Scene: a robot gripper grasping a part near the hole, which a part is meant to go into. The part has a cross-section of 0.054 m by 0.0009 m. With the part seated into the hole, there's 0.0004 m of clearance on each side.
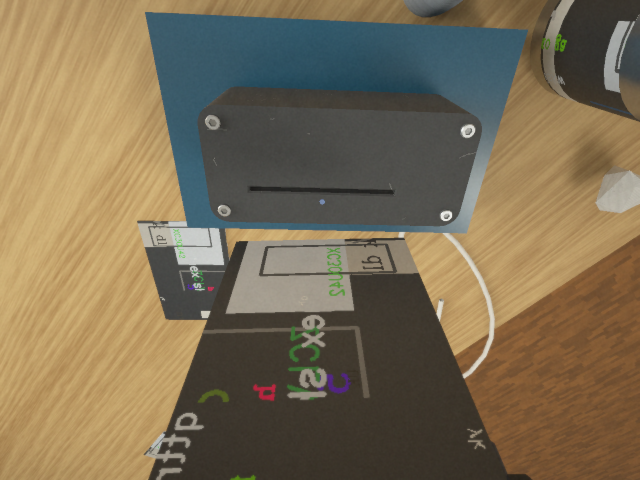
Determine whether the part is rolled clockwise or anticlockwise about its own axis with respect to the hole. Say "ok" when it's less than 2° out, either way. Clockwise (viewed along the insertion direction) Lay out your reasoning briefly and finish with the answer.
Across its tip, its midline runs from x=240, y=242 to x=399, y=238
Matched to the hole, that would run from x=240, y=238 to x=398, y=241
So it's rolled about 3° anticlockwise
Answer: anticlockwise
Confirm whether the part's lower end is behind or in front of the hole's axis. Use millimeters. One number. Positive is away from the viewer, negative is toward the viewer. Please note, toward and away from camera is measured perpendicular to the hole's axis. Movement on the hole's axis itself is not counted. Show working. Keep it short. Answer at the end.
Tip at x=320, y=240, hole at x=322, y=191
Gap along the axis ≈ 25.3 mm
Pushed straight in, it lands at x=319, y=204
Its miss has a component of 13.6 px away from the viewer
Scale that way ≈ 2.39 px/mm
Offset = 13.6 / 2.39 = 5.7 mm
Answer: 5.7
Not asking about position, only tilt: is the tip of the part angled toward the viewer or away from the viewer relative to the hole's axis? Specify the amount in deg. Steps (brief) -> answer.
If it were straight, the part would be seen about 33° from end-on
It's seen about 31° from end-on
Its rear end leans 33 - 31 = 2° toward the viewer, so its tip points away from the viewer
Answer: 2° away
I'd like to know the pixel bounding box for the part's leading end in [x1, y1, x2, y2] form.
[240, 237, 399, 243]
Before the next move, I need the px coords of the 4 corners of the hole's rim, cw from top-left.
x=250, y=187, x=393, y=190, x=393, y=195, x=251, y=191
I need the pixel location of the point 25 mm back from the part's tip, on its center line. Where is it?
x=321, y=289
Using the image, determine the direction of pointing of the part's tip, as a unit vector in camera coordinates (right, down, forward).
[-0.02, -0.52, 0.85]
